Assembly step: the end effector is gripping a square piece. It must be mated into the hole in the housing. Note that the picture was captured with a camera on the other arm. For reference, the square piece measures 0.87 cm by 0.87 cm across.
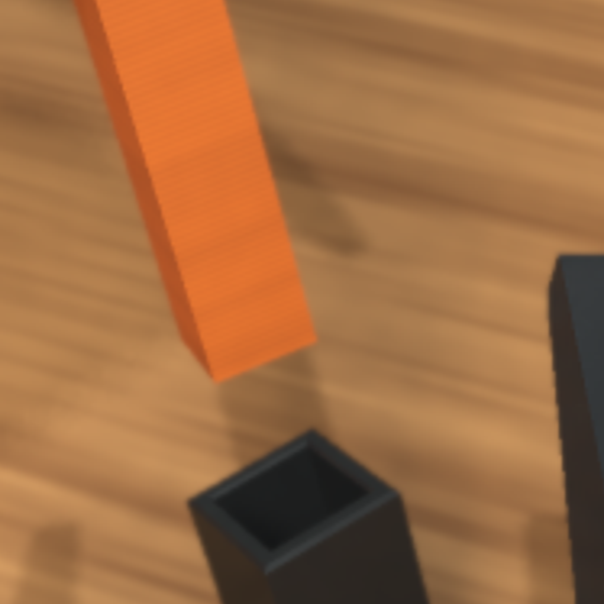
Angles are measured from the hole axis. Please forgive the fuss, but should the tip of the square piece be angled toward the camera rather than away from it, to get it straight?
No

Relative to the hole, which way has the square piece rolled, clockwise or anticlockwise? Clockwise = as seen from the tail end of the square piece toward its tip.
clockwise

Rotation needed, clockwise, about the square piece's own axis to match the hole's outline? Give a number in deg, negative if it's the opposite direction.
-10

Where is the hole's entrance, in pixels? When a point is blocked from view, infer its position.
[289, 493]

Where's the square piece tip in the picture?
[247, 340]

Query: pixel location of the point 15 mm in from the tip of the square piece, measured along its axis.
[197, 173]

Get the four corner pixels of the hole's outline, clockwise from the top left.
[212, 496], [306, 442], [369, 490], [271, 548]

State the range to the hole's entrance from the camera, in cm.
14.3 cm

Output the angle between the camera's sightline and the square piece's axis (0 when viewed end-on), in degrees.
62

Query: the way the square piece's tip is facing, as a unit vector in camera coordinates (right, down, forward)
[0.27, 0.85, 0.46]

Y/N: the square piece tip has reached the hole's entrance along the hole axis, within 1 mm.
no

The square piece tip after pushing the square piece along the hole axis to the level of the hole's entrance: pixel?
[295, 498]

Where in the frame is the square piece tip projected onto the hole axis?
[242, 336]

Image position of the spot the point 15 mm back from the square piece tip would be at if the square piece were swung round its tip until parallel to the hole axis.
[198, 178]
